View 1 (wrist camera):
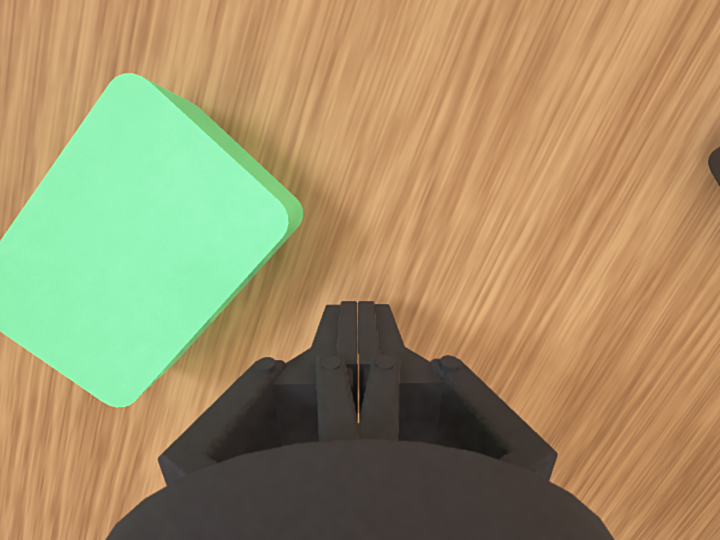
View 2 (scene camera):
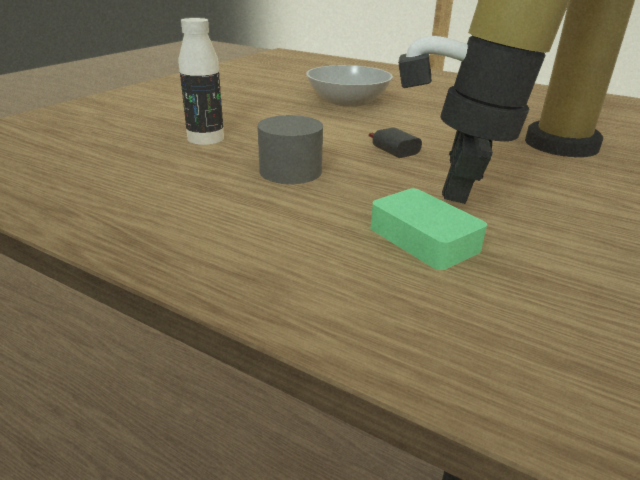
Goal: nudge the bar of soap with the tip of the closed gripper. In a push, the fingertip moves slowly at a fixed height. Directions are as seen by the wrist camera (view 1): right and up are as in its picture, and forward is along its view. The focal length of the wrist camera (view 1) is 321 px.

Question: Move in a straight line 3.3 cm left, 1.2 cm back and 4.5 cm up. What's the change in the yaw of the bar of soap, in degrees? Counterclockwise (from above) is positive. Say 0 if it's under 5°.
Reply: 32

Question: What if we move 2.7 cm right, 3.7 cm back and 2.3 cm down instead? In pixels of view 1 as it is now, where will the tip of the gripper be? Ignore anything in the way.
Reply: (477, 462)

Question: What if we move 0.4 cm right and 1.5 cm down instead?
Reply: (369, 374)

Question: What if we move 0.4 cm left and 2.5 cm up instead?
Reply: (345, 258)

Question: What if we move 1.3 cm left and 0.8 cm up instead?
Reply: (318, 307)

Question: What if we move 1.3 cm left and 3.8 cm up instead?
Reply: (320, 220)
